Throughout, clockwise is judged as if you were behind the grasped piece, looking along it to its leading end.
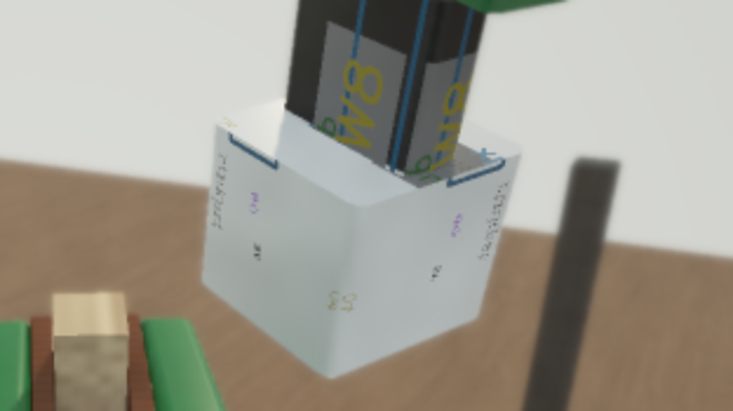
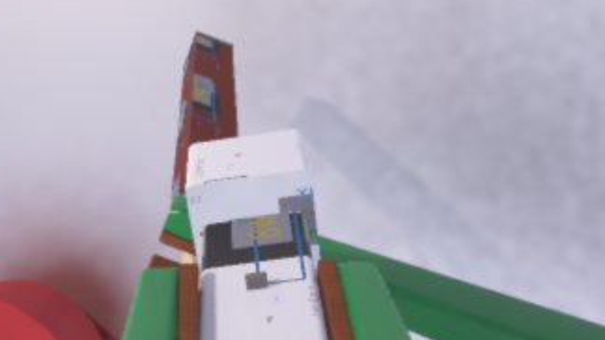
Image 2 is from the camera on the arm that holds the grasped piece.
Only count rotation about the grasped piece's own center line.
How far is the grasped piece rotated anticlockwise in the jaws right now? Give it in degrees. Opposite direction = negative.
+7
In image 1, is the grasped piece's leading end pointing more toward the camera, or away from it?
Away
